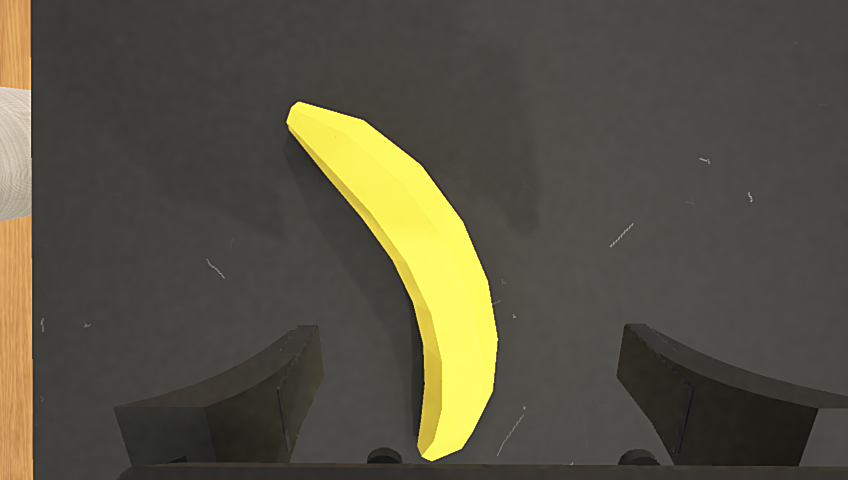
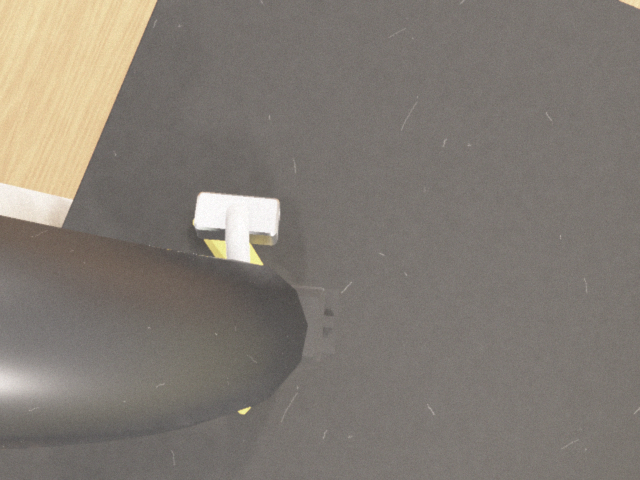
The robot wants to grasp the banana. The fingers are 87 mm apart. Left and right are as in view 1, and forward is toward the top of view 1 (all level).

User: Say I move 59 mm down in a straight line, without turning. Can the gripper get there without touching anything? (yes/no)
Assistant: no
